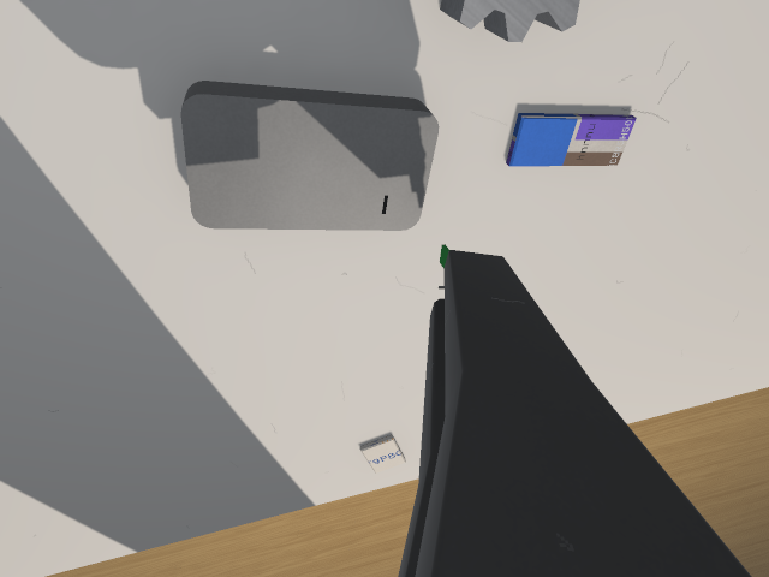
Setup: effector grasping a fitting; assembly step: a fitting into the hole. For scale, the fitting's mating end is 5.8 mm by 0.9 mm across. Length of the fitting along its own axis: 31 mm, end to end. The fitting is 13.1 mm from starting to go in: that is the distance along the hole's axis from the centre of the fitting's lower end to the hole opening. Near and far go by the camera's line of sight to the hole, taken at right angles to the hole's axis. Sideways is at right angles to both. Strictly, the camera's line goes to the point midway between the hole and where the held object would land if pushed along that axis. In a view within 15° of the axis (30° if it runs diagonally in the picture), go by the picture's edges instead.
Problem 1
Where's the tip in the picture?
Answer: (442, 253)
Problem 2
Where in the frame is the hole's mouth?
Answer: (385, 204)
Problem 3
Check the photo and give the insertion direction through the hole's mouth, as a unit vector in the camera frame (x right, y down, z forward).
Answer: [-0.22, -0.61, 0.76]
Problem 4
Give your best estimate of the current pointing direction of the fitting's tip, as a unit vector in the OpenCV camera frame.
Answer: [-0.23, -0.51, 0.83]
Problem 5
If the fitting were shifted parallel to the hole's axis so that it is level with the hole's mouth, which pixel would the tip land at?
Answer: (428, 229)
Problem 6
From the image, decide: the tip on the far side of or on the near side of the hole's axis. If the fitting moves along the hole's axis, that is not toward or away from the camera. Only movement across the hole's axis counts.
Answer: far side
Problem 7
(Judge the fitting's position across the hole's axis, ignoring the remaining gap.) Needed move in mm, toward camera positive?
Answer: 14.7 mm
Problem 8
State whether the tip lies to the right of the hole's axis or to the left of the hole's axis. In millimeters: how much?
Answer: 8.3 mm right
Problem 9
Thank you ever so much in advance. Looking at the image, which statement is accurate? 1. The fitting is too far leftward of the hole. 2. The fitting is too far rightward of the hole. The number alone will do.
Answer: 2
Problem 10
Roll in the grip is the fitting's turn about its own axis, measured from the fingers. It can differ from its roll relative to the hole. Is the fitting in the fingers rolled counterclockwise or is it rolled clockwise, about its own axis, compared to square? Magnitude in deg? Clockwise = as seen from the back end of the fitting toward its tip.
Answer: 2.9 degrees counterclockwise
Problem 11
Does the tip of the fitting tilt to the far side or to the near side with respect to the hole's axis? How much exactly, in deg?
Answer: 6.2 degrees to the far side
